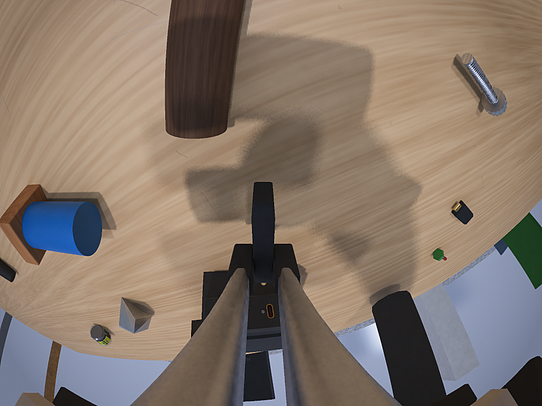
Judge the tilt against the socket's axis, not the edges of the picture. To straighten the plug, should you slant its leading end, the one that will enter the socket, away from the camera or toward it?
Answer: away
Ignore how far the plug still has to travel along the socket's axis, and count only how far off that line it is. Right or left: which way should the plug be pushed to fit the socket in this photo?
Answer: It should be pushed to the right.
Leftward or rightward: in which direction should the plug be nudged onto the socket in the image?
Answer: Rightward
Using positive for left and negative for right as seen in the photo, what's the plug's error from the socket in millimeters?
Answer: +5.1 mm
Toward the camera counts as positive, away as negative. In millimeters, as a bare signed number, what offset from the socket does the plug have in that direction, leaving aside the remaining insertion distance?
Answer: -3.0
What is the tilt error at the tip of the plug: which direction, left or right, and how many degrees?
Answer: Right, 2°
